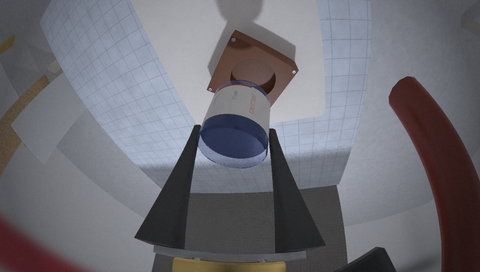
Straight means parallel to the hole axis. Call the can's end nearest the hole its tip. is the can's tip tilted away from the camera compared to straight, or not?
no
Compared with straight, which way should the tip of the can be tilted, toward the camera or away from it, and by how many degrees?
Away from the camera, 5°
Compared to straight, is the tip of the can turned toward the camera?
Yes
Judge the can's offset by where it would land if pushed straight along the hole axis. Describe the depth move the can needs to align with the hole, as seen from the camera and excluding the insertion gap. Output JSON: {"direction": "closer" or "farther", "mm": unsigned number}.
{"direction": "farther", "mm": 14}
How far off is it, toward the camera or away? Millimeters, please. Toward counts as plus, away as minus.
+14 mm
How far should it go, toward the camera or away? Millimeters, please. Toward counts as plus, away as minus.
-14 mm
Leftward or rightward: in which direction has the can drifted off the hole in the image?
Leftward
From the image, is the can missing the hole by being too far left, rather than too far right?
Yes
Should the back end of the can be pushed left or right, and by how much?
Right, 2°
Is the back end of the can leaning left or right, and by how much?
Left, 2°
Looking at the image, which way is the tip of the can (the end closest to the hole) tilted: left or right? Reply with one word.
right
